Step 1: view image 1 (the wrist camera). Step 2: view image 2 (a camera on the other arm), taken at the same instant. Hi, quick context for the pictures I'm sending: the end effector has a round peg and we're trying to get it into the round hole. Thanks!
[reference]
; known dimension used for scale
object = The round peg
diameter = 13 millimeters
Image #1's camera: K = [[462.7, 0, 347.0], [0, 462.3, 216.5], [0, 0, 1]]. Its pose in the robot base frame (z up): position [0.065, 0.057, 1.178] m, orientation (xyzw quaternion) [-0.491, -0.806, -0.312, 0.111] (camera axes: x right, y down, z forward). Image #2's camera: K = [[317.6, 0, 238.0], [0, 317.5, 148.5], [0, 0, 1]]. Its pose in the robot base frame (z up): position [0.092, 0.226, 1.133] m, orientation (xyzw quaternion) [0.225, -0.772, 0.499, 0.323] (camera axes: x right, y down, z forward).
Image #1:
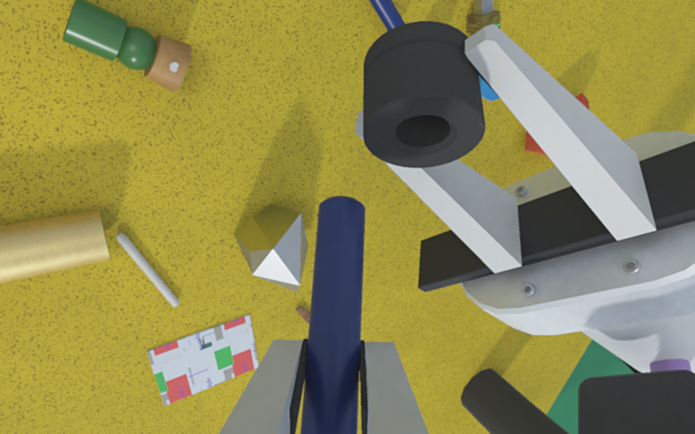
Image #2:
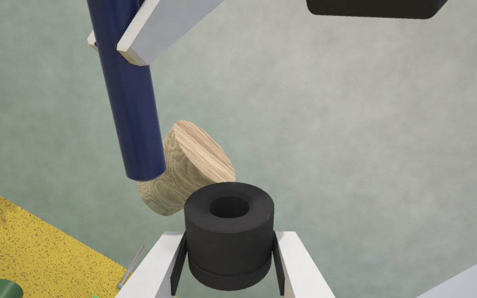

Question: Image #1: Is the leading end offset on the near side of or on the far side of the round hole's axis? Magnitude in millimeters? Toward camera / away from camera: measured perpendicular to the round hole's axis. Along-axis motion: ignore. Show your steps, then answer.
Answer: Image #1: leading end at [342, 203], round hole at [423, 136]
Image #2: leading end at [147, 173], round hole at [229, 203]
Let g be the gap along the axis, d the offset away from image #1's camera, and s the offset to the right in image #1
s ≈ -21.4 mm
In image #1 it looks 16.4 mm out along the axis: 0.81 g + 0.59 d + 0.07 s = 16.4
In image #2 it looks 10.1 mm out along the axis: 0.84 g - 0.38 d - 0.39 s = 10.1
Solving: g = 9.8 mm, d = 16.9 mm
Answer: far side, 16.9 mm

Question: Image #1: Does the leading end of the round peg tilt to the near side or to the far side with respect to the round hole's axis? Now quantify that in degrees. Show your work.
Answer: Leading end at [342, 203]
50 mm back along its center line: [330, 396]
If it were straight, that would be at [336, 396]
The difference has a component of 1.4 px to the far side
At about 0.6 px/mm, that's 1.4 / 0.6 = 2.3 mm
Its tail end leans asin(2.3 / 50) = 3° that way, so its leading end points to the near side
Answer: near side, 3°

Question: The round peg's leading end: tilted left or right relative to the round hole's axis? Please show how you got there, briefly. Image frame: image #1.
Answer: Leading end at [342, 203]
50 mm back along its center line: [330, 396]
If it were straight, that would be at [336, 396]
The difference has a component of 6.6 px left
At about 4.3 px/mm, that's 6.6 / 4.3 = 1.5 mm
Its tail end leans asin(1.5 / 50) = 2° that way, so its leading end points right
Answer: right

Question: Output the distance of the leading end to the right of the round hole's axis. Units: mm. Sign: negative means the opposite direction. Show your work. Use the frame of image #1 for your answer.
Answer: Leading end at [342, 203], round hole at [423, 136]
Gap along the axis ≈ 9.8 mm
Pushed straight in, it lands at [343, 173]
Its miss has a component of 80.0 px left
Scale that way ≈ 3.73 px/mm
Offset = 80.0 / 3.73 = 21.4 mm
Answer: -21.4
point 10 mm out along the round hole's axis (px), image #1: [425, 170]
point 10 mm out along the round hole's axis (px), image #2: [229, 177]
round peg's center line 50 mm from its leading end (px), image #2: [115, 9]
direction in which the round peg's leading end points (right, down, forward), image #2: [0.05, 0.91, 0.41]
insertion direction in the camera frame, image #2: [0.00, 0.92, 0.40]
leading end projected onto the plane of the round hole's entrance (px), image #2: [150, 199]

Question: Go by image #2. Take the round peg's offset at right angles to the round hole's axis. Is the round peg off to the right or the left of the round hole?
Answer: It's off to the left.
